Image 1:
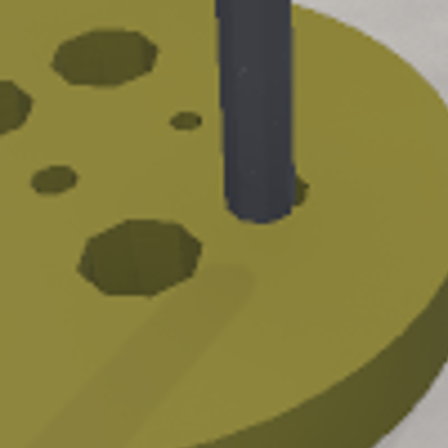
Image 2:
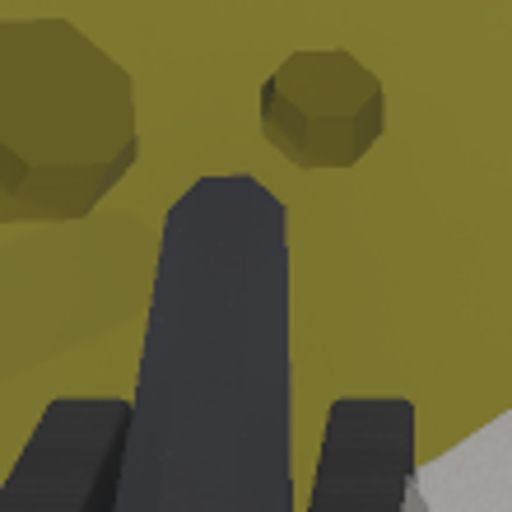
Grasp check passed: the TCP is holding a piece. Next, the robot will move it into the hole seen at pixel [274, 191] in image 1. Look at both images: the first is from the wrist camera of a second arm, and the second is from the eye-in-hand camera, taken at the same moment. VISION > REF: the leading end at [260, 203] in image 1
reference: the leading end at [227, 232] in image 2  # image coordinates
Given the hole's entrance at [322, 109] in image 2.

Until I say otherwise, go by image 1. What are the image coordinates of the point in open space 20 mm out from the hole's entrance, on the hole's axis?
[266, 103]
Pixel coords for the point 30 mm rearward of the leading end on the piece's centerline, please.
[255, 57]
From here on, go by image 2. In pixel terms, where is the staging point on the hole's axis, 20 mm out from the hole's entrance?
[314, 167]
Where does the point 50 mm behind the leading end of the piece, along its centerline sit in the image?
[211, 456]
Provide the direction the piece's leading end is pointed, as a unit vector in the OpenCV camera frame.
[-0.12, -0.24, 0.96]
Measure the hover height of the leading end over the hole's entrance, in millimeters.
7.9 mm
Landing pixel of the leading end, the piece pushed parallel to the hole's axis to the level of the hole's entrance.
[234, 206]
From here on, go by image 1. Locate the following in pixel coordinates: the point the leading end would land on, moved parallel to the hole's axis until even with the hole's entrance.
[263, 238]
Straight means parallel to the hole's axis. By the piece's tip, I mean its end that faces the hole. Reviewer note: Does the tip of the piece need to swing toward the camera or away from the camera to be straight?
The tip needs to swing 2° away from the camera.
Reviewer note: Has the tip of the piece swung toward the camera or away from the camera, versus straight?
The tip has swung 2° toward the camera.
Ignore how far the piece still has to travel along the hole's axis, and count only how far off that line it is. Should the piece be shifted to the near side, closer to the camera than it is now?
No
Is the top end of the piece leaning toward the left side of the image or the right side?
Right side
